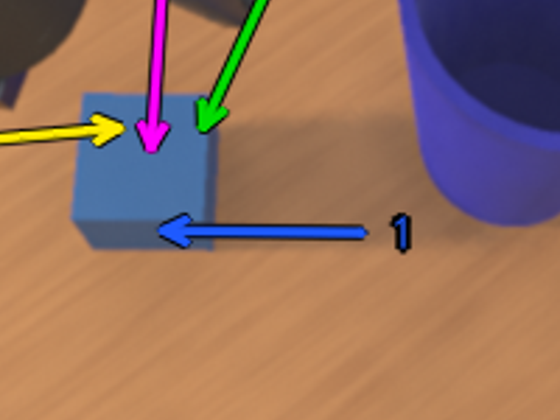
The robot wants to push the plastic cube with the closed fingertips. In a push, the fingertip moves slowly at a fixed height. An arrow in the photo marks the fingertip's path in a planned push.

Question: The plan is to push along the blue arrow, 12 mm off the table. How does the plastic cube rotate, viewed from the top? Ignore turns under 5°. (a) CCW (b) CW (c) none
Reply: b

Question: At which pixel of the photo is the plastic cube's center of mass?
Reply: (149, 173)

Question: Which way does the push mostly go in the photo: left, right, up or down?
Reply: left
